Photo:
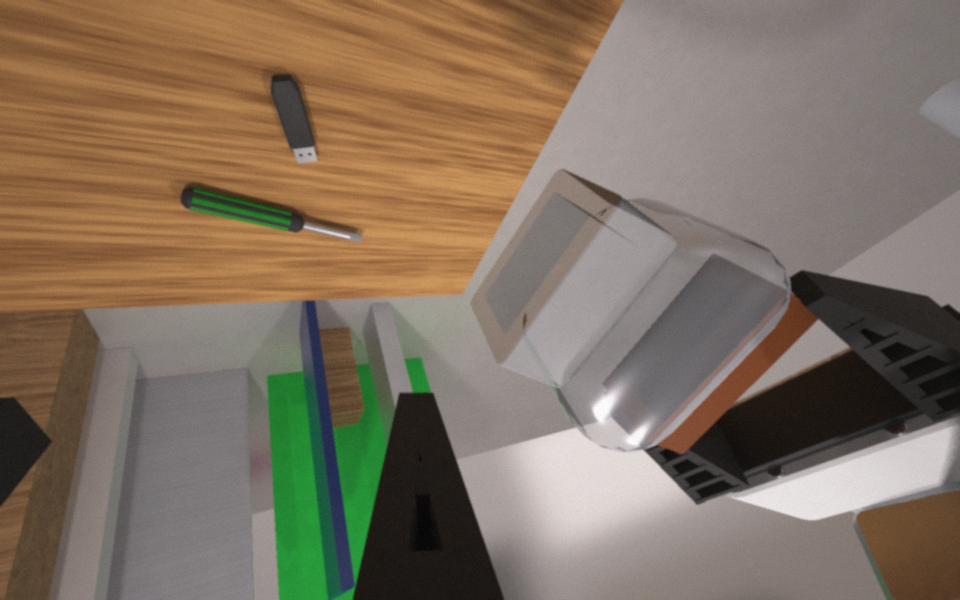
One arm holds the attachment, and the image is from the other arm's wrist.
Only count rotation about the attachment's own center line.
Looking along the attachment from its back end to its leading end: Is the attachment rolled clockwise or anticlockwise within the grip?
Clockwise
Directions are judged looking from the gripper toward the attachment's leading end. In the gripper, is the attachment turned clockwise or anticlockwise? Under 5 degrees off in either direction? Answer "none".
Clockwise
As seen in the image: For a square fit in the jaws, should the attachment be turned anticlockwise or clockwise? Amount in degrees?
Clockwise, 19 degrees
